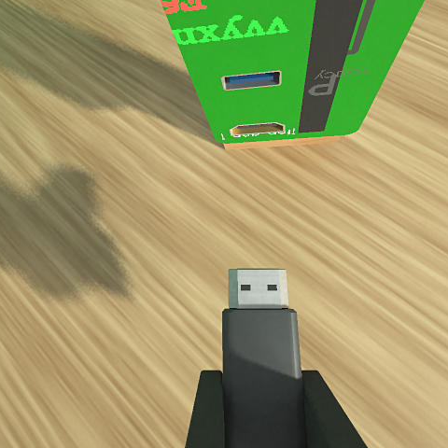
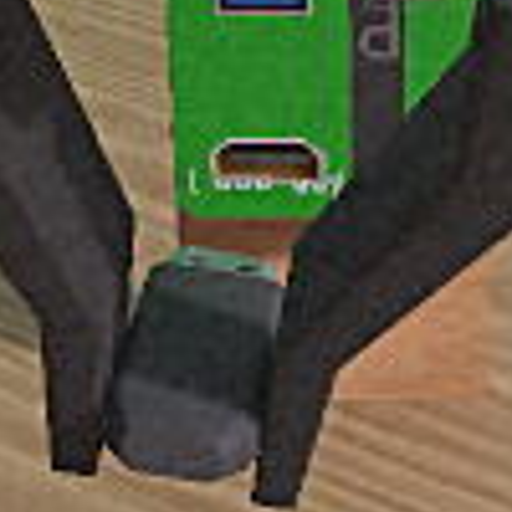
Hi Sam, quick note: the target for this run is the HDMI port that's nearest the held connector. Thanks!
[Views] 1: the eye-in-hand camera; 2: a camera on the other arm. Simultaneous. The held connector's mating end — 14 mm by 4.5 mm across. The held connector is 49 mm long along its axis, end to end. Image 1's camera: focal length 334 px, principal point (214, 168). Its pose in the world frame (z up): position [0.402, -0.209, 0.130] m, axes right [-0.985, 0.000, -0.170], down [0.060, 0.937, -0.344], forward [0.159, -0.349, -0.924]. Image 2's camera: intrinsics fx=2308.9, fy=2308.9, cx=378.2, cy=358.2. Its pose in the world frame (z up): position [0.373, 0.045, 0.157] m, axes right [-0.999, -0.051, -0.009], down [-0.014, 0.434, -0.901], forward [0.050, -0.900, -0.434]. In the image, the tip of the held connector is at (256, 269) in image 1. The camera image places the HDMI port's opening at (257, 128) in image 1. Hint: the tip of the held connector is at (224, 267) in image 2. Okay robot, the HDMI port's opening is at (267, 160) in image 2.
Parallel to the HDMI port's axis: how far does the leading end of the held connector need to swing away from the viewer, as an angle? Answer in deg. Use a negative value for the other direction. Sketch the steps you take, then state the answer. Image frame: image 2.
If it were straight, the held connector would be seen about 24° from end-on
It's seen about 25° from end-on
Its back end leans 25 - 24 = 1° away from the viewer, so its leading end points toward the viewer
Answer: 1
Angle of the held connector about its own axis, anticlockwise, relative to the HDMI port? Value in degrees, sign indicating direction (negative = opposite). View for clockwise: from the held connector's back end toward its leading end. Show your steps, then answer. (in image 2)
Across its leading end, its midline runs from (168, 258) to (280, 277)
Matched to the HDMI port, that would run from (167, 267) to (281, 268)
So it's rolled about 10° clockwise
Answer: -10
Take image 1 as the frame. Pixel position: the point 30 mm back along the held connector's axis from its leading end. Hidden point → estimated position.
(263, 415)
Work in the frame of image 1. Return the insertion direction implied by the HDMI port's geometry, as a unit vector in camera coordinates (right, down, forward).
[0.00, -0.94, 0.35]
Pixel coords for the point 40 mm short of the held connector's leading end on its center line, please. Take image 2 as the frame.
(183, 416)
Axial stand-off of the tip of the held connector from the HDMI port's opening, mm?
38.3 mm
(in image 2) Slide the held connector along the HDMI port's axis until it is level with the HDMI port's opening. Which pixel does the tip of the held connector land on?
(255, 157)
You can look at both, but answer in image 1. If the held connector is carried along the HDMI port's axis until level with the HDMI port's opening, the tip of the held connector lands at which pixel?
(250, 128)
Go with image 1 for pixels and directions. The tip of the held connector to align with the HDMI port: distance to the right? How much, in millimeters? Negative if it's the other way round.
1.7
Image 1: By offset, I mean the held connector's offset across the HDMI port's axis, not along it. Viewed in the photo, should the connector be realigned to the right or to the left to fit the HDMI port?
Right
